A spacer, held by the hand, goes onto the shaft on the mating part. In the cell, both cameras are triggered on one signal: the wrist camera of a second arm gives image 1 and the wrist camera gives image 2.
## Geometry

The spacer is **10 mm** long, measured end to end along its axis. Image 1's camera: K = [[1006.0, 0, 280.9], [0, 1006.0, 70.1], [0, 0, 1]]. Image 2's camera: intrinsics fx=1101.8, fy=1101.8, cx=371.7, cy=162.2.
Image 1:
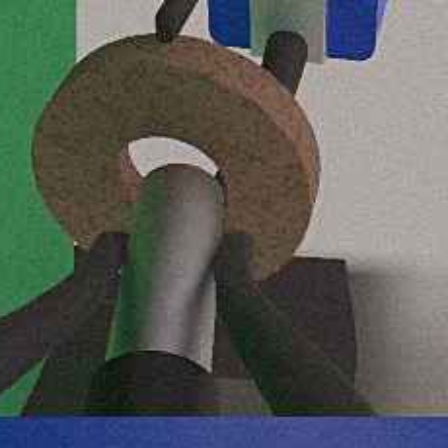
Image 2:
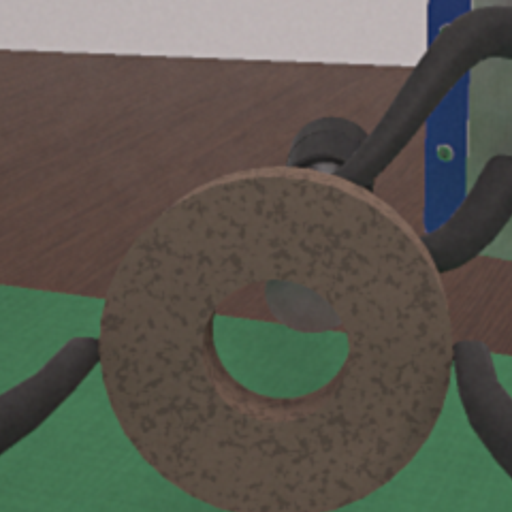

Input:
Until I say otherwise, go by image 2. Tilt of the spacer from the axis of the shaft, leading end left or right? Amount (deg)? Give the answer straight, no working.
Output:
2.2° right
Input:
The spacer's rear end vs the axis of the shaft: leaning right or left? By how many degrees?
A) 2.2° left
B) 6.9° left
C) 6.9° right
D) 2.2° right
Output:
A
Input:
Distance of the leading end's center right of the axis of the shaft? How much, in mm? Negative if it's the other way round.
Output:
-3
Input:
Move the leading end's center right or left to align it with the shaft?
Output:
Right
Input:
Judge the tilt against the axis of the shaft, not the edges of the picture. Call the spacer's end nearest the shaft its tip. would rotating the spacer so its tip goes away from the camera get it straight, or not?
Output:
no
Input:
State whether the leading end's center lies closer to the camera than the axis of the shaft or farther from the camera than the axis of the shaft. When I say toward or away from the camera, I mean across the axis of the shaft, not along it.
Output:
Farther
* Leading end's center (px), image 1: [168, 186]
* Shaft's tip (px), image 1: [180, 197]
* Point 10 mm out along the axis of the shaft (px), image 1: [184, 163]
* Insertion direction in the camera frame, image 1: [0.00, 0.54, -0.84]
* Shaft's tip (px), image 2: [310, 292]
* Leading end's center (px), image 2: [282, 331]
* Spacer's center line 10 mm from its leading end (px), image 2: [275, 350]
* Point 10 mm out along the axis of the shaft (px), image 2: [306, 319]
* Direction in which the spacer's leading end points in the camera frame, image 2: [0.02, -0.15, 0.99]
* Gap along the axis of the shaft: 8 mm
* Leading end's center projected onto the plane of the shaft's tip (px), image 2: [286, 308]
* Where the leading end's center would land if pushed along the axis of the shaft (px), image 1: [164, 215]
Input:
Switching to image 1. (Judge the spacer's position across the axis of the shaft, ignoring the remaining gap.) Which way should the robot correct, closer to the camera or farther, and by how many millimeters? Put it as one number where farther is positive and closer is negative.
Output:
-5 mm
